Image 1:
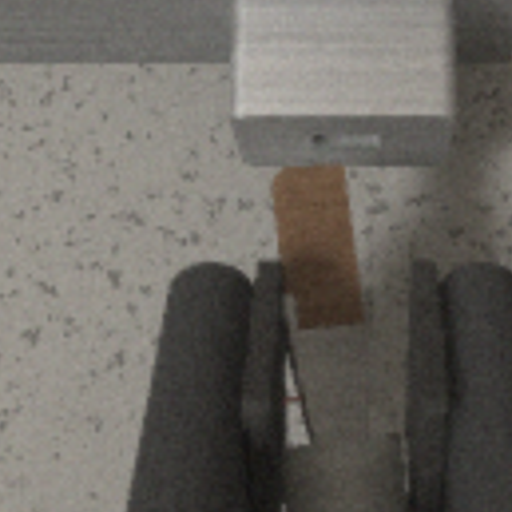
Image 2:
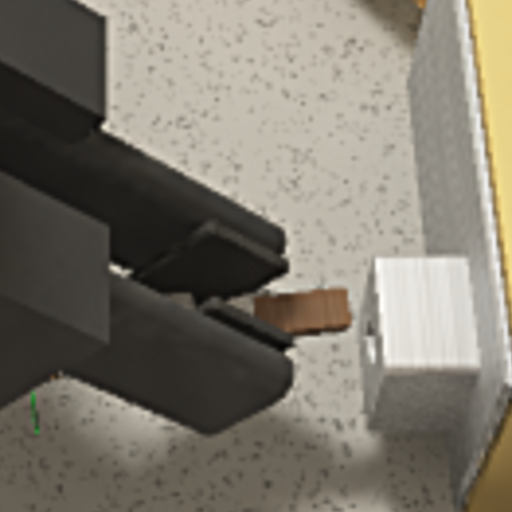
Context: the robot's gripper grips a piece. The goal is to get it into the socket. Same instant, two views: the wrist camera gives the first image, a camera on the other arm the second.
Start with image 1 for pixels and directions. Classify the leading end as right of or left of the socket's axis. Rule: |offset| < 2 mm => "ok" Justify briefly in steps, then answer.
Leading end at (307, 171), socket at (343, 143)
Gap along the axis ≈ 4.0 mm
Pushed straight in, it lands at (307, 129)
Its miss has a component of 35.7 px left
Scale that way ≈ 10.39 px/mm
Offset = 35.7 / 10.39 = 3.4 mm
=> Left
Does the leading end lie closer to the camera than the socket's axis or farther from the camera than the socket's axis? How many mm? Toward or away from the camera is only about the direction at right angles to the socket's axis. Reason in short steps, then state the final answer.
Image 1: leading end at (307, 171), socket at (343, 143)
Image 2: leading end at (347, 309), socket at (370, 345)
Let g be the gap along the axis, d the offset away from image 1's camera, and s the offset to the right in image 1
s ≈ -3.4 mm
In image 1 it looks 2.6 mm out along the axis: 0.97 g + 0.25 d = 2.6
In image 2 it looks -5.5 mm across the axis (down is positive): 0.51 d + 0.86 s = -5.5
Solving: g = 4.0 mm, d = -5.1 mm
=> Closer, 5.1 mm
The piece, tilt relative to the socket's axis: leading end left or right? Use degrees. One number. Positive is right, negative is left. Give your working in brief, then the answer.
Leading end at (307, 171)
20 mm back along its center line: (334, 396)
If it were straight, that would be at (304, 398)
The difference has a component of 29.8 px right
At about 11.5 px/mm, that's 29.8 / 11.5 = 2.6 mm
Its tail end leans asin(2.6 / 20) = 7° that way, so its leading end points left
=> -7
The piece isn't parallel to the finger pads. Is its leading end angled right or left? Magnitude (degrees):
Left, 7 degrees
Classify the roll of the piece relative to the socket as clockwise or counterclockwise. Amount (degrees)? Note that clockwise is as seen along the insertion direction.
Hard to tell from this view: somewhere between 23 degrees clockwise and 6 degrees counterclockwise. A closer look or another angle would help.
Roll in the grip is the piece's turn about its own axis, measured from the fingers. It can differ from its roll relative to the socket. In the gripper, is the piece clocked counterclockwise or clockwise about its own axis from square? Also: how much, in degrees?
Hard to tell from this view: probably between 32 degrees clockwise and 3 degrees clockwise. I'd look again from closer, or from another side.
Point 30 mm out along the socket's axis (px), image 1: (342, 472)
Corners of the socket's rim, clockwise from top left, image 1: (310, 136), (376, 136), (375, 149), (311, 149)
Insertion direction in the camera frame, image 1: [0.00, -0.93, 0.37]
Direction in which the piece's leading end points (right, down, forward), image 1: [-0.13, -0.92, 0.36]
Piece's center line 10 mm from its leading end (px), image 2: (282, 316)
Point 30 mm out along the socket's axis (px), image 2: (174, 345)
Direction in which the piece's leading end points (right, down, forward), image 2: [0.99, -0.12, 0.06]
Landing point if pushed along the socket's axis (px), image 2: (373, 309)
